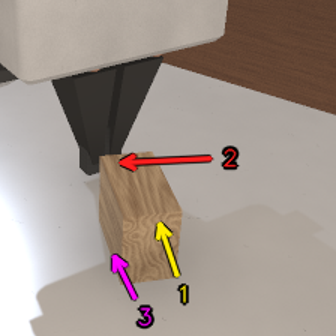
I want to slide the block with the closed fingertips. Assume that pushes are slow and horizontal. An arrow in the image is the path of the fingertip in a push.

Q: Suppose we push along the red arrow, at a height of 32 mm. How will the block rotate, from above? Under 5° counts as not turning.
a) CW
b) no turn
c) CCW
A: c
